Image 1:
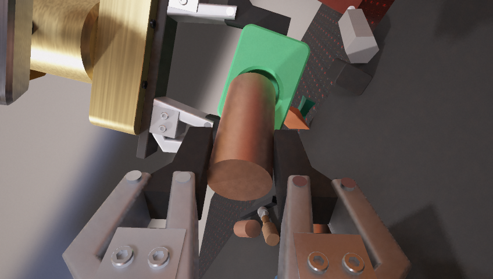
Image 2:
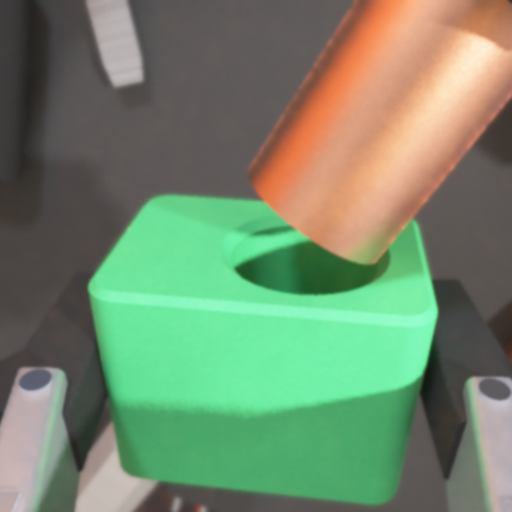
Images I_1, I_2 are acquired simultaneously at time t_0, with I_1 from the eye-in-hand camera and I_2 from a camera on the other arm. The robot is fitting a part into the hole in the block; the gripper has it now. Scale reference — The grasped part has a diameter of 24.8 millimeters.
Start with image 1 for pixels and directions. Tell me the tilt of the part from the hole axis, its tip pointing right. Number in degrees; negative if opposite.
4
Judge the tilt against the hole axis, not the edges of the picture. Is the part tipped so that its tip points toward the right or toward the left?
Its tip points toward the right.
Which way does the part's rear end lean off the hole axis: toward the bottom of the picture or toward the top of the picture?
Down
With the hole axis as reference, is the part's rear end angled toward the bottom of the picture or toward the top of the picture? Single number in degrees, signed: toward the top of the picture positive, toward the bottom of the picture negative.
-31
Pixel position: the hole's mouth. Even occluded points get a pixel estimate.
(257, 92)
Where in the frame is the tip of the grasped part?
(251, 93)
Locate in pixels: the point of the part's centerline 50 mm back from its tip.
(240, 166)
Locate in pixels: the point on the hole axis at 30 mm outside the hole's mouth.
(257, 95)
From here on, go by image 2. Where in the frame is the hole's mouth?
(305, 249)
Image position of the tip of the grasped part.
(314, 212)
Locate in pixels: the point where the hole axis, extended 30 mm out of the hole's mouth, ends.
(317, 62)
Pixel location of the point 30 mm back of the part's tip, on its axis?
(440, 37)
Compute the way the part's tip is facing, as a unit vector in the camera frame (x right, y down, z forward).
[-0.54, 0.73, 0.42]
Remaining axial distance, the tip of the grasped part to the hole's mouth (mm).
8.2 mm
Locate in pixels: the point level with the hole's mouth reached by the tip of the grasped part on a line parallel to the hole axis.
(311, 258)
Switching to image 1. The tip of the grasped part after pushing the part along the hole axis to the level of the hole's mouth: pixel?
(252, 92)
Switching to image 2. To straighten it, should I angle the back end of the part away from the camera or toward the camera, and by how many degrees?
Toward the camera, 7 degrees
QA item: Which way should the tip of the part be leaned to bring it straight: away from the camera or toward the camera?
The tip should be leaned 7° away from the camera.
